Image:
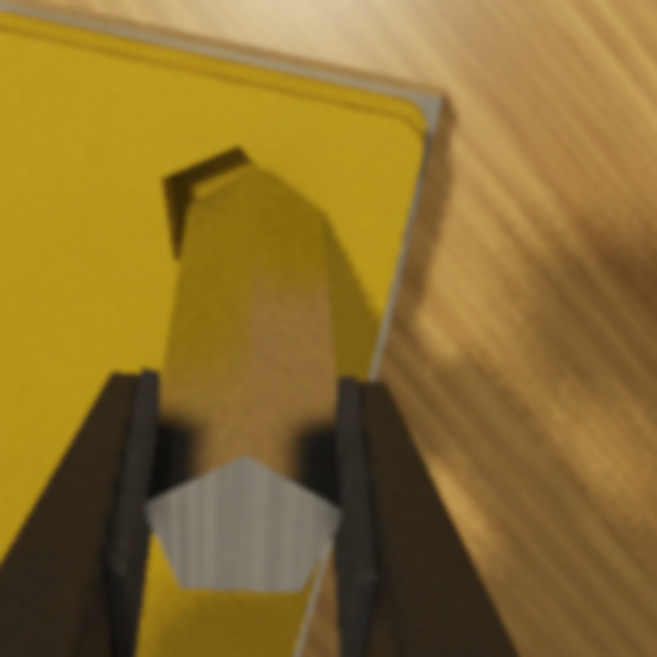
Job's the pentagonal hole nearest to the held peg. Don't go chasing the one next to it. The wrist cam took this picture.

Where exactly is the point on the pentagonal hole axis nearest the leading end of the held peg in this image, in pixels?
(219, 222)

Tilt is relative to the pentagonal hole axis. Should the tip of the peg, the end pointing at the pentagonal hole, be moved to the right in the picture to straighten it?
Yes

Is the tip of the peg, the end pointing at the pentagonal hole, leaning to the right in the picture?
No

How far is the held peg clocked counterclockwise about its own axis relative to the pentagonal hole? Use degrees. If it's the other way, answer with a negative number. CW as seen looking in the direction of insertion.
8

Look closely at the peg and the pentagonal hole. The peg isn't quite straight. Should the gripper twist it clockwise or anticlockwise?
clockwise

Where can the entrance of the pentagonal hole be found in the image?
(225, 216)

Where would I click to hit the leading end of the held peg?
(254, 227)

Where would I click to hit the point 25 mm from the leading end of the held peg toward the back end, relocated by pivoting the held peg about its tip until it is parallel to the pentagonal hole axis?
(216, 280)

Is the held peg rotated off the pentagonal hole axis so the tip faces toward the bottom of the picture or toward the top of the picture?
Up

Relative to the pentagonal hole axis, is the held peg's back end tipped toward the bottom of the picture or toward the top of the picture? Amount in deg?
11° down

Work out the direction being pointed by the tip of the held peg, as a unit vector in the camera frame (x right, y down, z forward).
[0.02, -0.34, 0.94]

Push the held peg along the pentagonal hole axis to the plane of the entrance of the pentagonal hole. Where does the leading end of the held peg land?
(259, 220)
